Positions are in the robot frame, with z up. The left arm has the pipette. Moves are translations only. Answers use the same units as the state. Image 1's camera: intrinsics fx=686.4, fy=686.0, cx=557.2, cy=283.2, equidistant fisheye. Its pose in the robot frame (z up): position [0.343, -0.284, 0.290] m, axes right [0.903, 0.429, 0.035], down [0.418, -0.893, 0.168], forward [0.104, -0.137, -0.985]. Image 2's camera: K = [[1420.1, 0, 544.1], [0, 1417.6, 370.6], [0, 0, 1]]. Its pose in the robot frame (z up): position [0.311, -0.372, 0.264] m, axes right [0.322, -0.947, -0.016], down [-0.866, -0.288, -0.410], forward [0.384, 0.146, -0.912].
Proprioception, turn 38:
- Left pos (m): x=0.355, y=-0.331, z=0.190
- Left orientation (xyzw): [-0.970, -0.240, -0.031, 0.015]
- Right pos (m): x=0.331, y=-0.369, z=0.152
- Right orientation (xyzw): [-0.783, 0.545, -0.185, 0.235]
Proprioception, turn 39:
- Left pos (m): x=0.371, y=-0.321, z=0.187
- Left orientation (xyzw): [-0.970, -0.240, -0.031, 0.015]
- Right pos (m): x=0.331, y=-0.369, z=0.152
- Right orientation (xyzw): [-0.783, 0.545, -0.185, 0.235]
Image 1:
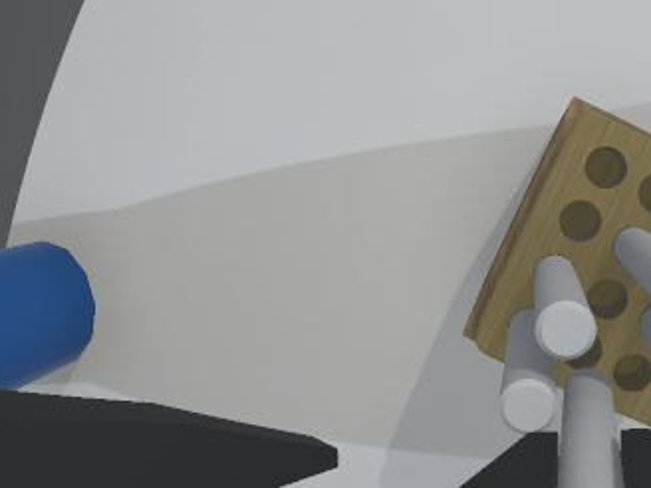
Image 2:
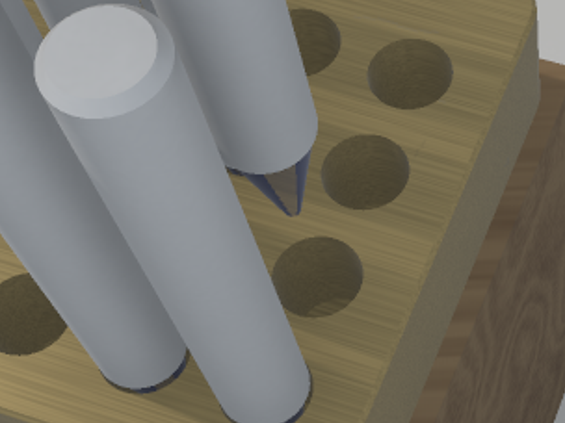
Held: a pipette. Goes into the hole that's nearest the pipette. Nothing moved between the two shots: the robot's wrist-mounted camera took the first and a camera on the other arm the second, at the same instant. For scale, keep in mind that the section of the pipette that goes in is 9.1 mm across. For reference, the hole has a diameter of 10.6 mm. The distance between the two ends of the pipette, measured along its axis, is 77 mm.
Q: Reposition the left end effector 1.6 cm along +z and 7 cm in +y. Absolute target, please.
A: x=0.371, y=-0.251, z=0.203
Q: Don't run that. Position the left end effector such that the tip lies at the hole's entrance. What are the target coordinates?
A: x=0.371, y=-0.321, z=0.172
